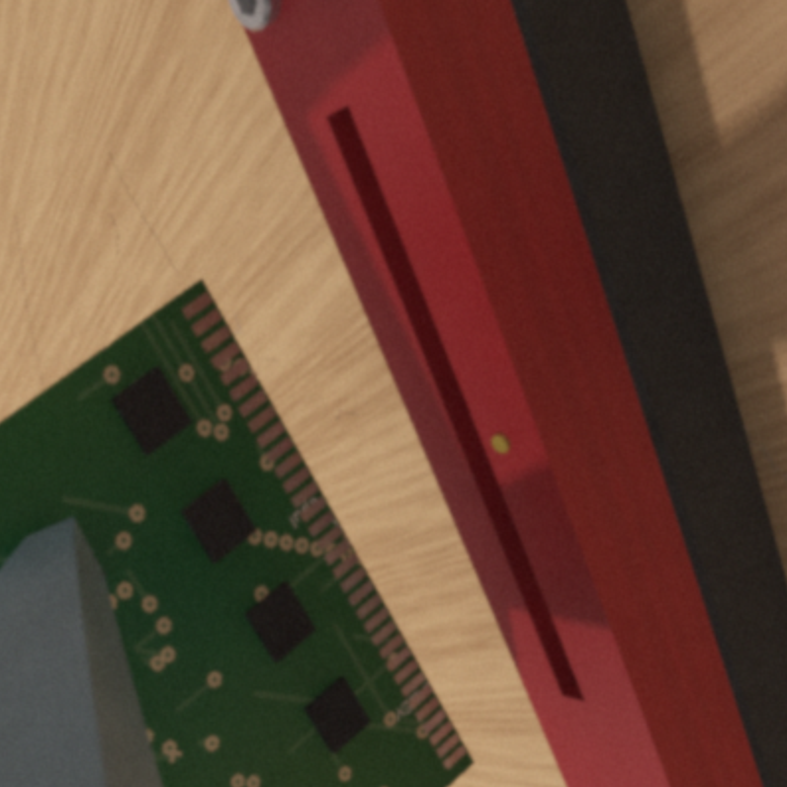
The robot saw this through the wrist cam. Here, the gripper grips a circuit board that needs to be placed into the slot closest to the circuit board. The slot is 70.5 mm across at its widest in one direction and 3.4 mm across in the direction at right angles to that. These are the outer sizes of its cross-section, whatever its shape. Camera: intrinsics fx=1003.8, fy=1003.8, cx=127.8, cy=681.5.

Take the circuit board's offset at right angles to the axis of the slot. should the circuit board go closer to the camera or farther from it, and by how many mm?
closer to the camera, 15 mm
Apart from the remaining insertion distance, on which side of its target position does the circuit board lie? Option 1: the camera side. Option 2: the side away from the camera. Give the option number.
2
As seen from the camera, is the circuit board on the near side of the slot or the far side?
far
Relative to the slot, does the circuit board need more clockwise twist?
Yes.
